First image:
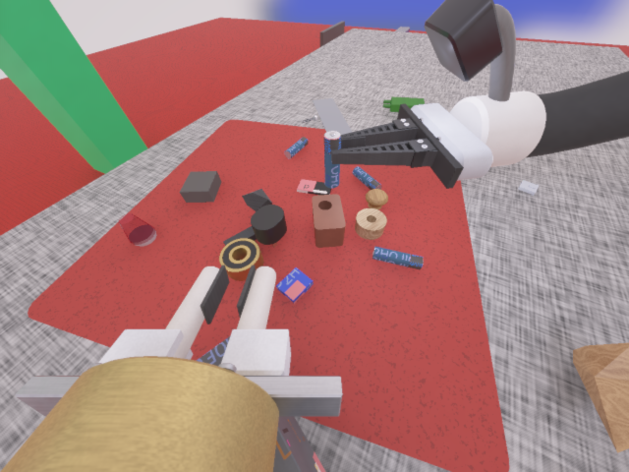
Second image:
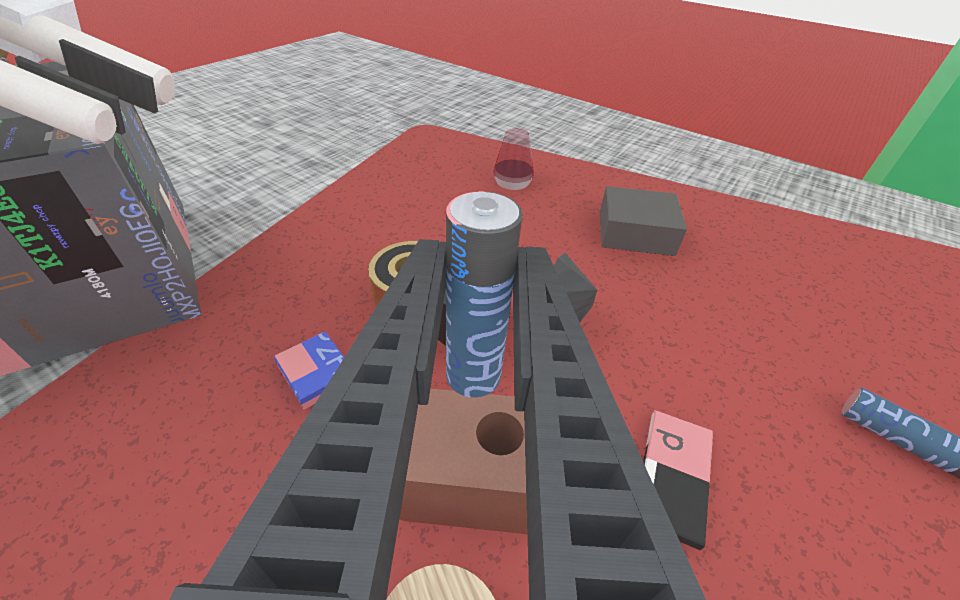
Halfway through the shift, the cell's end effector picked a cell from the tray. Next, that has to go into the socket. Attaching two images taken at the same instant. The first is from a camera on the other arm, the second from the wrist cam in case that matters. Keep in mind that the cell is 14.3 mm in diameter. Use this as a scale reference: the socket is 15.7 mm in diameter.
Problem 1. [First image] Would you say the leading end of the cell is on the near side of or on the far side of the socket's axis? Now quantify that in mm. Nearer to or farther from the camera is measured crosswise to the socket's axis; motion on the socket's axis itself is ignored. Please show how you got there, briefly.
The first image: tip at (332, 183), socket at (325, 205)
The second image: tip at (473, 375), socket at (499, 432)
Let g be the gap along the axis, d the offset away from the first image's camera, and s the offset to the right in the first image
s ≈ 6.8 mm
In the first image it looks 21.0 mm out along the axis: 0.72 g + 0.7 d - 0.01 s = 21.0
In the second image it looks -8.7 mm across the axis (right is positive): 1.0 d - 0.07 s = -8.7
Solving: g = 37.3 mm, d = -8.2 mm
Answer: 8.2 mm to the near side
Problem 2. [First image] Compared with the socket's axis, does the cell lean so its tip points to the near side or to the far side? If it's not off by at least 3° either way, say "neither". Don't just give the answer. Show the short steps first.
If it were straight, the cell would be seen about 51° from end-on
It's seen about 52° from end-on
Its top leans 52 - 51 = 1° to the far side, so its tip points to the near side
Answer: neither
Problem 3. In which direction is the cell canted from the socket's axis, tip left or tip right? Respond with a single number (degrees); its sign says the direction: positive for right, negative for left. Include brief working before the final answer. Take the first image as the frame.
Tip at (332, 183)
50 mm back along its center line: (332, 134)
If it were straight, that would be at (334, 135)
The difference has a component of 1.5 px left
At about 1.22 px/mm, that's 1.5 / 1.22 = 1.2 mm
Its top leans asin(1.2 / 50) = 1° that way, so its tip points right
Answer: 1
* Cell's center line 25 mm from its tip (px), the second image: (478, 306)
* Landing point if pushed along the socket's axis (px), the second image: (470, 446)
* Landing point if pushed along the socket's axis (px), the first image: (331, 210)
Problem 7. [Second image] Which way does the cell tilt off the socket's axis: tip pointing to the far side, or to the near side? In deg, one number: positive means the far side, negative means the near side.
-1
